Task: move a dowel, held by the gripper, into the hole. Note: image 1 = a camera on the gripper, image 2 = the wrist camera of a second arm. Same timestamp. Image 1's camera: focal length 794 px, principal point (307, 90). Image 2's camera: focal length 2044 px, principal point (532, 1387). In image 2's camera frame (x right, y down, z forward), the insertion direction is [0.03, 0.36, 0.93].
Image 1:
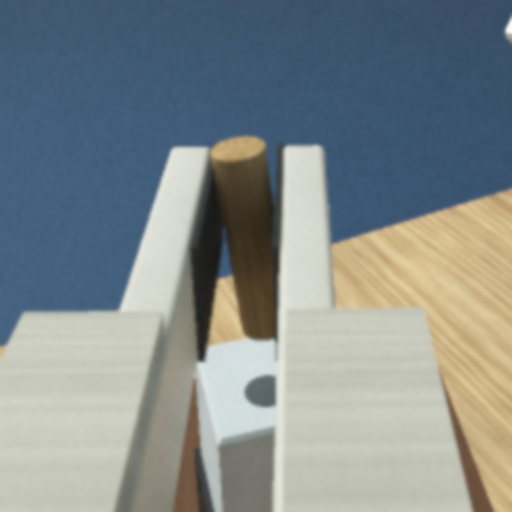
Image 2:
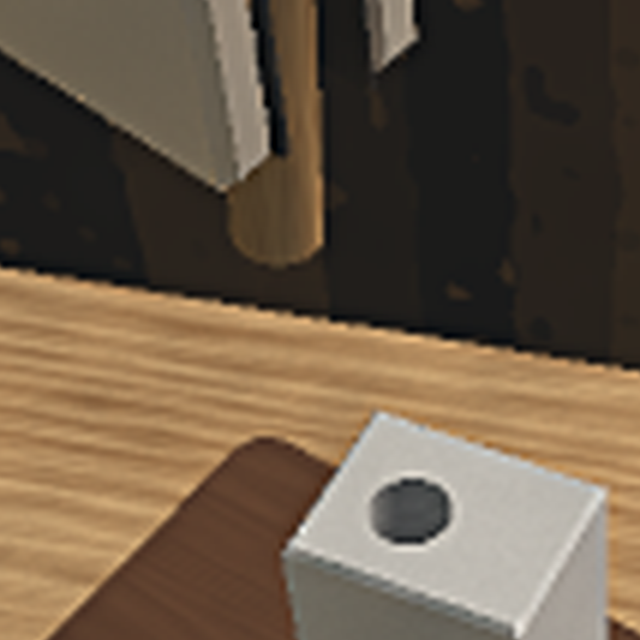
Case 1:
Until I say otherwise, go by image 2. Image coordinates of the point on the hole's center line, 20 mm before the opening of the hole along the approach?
(395, 376)
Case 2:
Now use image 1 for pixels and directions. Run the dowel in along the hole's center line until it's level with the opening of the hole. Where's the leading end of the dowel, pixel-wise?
(270, 441)
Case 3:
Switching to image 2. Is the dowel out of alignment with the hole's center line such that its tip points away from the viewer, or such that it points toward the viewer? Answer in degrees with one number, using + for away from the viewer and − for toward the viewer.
-3.3
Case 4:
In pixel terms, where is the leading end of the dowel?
(277, 234)
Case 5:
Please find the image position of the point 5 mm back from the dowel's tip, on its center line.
(275, 190)
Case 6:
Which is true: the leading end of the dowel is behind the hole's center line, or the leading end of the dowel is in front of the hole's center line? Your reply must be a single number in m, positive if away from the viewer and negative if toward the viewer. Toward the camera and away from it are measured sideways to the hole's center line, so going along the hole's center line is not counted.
0.0106
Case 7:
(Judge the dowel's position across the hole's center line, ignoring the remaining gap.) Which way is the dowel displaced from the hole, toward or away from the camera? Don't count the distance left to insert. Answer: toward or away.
away
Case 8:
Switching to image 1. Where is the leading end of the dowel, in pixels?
(266, 324)
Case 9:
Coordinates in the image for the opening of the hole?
(266, 390)
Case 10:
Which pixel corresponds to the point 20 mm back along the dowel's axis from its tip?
(252, 239)
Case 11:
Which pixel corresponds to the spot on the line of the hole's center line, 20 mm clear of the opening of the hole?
(264, 320)
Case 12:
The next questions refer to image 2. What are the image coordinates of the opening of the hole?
(410, 511)
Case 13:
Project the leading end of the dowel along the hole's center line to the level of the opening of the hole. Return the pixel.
(313, 456)
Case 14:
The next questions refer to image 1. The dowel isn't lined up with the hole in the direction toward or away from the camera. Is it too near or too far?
Too near
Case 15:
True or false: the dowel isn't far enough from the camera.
True
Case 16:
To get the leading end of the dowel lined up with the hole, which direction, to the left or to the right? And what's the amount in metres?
0.0004 m left
